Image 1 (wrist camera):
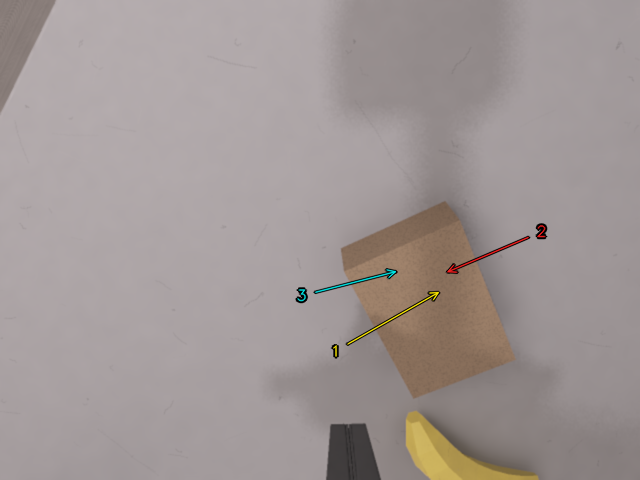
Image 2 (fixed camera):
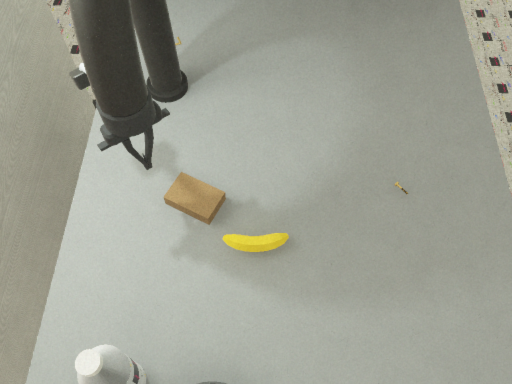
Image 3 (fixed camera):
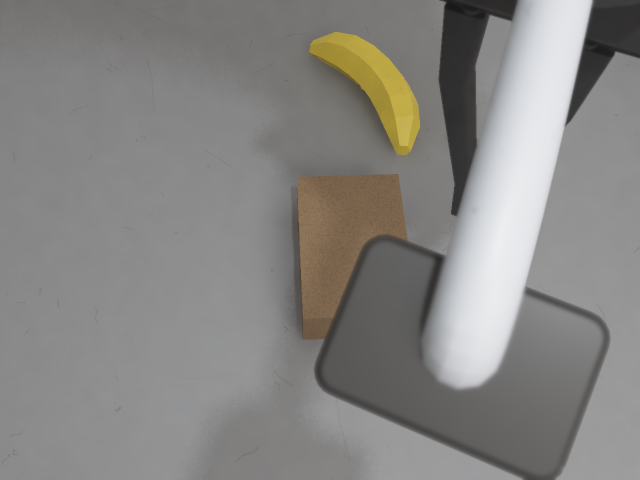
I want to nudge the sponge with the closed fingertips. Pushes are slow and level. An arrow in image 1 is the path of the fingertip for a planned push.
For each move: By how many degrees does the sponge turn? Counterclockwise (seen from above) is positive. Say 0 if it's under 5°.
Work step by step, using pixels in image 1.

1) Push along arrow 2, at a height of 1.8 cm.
Center of mass: [428, 304]
Path: [528, 237] to [448, 271]
Looking along the push, its line passes 1.8 cm right of the center of mass.
Pushing on the right turns it counterclockwise.
Answer: 15
